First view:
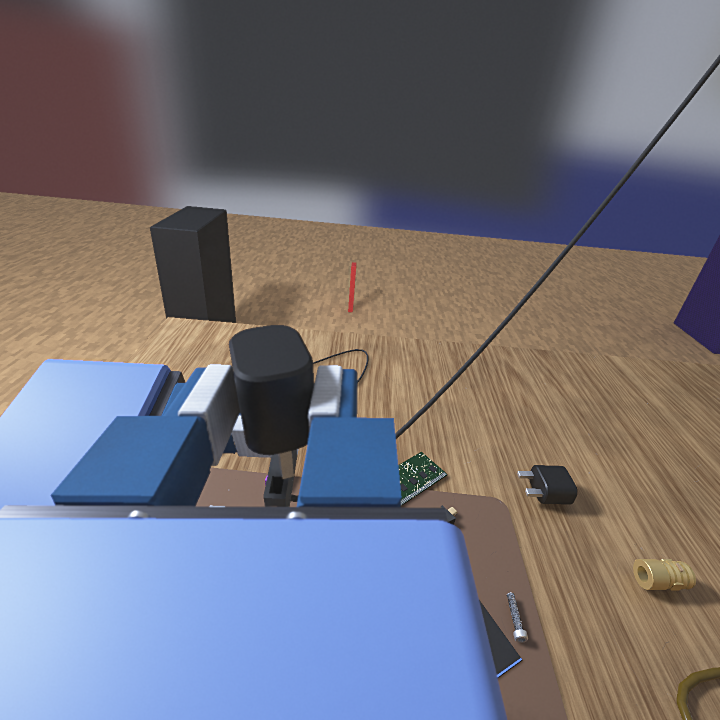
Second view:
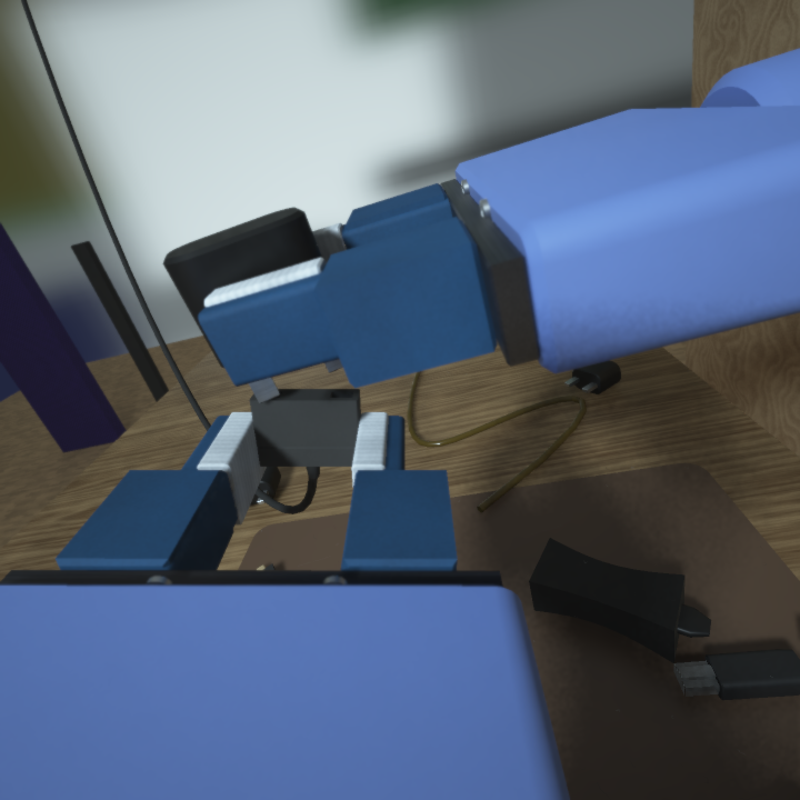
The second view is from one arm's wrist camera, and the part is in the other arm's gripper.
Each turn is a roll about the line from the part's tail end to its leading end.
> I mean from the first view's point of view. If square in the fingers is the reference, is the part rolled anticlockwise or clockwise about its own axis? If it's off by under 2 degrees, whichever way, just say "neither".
Anticlockwise
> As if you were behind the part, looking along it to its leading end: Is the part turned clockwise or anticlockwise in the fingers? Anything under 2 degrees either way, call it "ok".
Anticlockwise
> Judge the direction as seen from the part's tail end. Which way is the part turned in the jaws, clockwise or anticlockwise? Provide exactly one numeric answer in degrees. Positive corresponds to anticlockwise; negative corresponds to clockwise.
20.8
